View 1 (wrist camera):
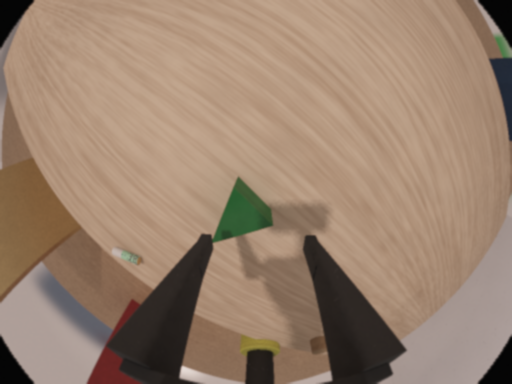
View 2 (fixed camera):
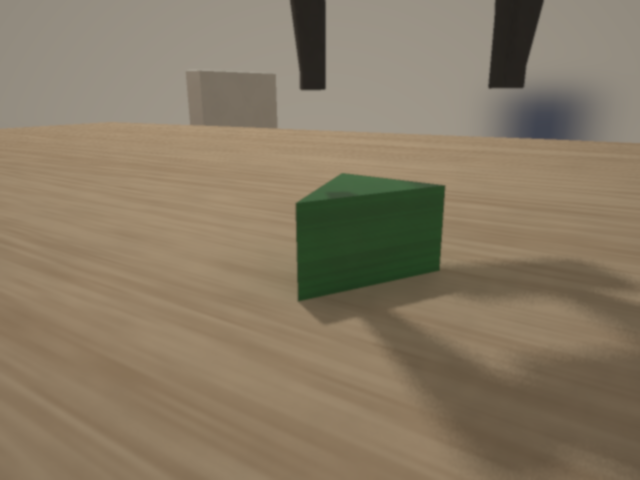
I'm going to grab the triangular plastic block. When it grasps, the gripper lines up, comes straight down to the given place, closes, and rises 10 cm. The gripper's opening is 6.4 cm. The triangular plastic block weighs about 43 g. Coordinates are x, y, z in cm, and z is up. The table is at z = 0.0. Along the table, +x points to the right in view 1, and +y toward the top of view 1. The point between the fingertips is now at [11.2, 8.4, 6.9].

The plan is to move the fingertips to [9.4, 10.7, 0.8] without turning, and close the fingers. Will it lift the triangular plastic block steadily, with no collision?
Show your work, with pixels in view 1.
Open fingertips: [208, 184] and [274, 184]
Their height above the table: 0.8 cm
Way in: clear.
The fingers overlap it by 2.7 cm from their tips.
They meet a corner or a slope.
That's too steep for friction to hold.
Answer: No.

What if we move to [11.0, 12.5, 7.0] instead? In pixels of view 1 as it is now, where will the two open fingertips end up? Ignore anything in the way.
[203, 186] and [309, 187]

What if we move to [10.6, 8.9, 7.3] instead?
[203, 238] and [297, 240]
